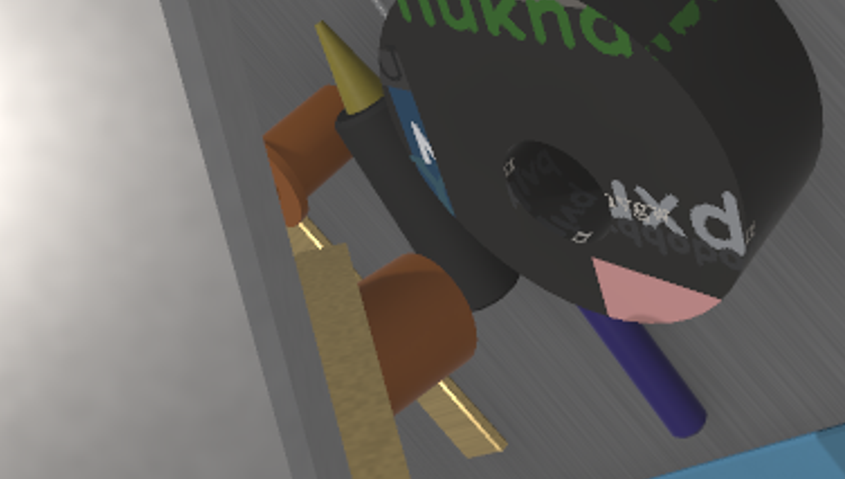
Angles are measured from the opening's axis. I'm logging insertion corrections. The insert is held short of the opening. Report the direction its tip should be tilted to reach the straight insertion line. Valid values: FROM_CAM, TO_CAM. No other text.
TO_CAM
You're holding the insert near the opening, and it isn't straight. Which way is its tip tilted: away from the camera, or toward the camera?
away
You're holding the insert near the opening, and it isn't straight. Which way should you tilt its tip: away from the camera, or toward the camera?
toward
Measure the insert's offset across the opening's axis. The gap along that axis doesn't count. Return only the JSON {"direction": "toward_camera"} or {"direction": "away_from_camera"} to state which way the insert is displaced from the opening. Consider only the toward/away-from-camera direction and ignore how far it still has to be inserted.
{"direction": "away_from_camera"}
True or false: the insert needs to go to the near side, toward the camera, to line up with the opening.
True
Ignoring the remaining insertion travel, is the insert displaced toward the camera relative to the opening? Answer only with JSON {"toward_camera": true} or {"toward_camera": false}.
{"toward_camera": false}
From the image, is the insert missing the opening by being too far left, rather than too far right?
Yes
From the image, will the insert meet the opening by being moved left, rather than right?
No
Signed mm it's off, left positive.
1.6 mm
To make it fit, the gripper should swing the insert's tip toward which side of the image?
Left
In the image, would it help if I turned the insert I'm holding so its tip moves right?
No
